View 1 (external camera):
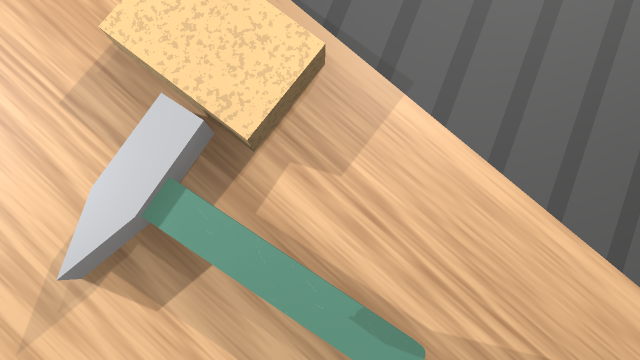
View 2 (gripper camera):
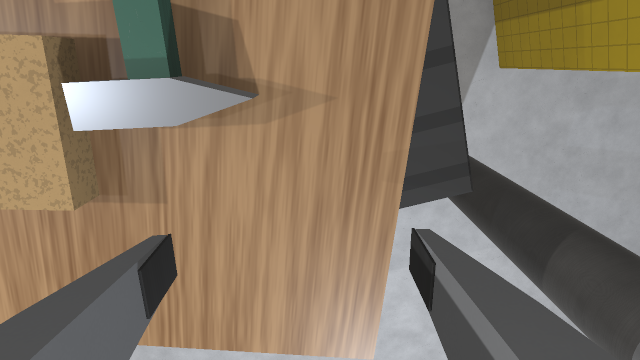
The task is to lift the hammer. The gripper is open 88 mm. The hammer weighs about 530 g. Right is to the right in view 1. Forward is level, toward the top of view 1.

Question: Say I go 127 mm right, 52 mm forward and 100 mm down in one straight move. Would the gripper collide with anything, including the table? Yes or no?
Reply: Yes
